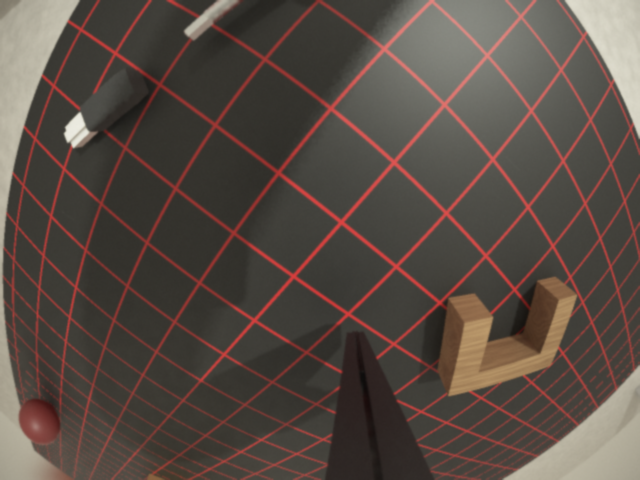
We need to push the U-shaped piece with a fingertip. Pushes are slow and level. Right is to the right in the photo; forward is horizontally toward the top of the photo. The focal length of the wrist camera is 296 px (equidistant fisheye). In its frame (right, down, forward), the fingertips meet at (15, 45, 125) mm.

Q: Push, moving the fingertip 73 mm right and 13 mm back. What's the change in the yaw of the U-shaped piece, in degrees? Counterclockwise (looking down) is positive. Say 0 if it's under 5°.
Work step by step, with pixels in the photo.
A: The push goes from (354, 342) to (489, 350).
In the photo, it goes mostly right.
The center of mass is at (505, 344). Projected to the push's height, it's at (509, 349).
The push's line passes through the center of mass.
Pushing right, through the center of mass, slides it with almost no turn.
Answer: 0
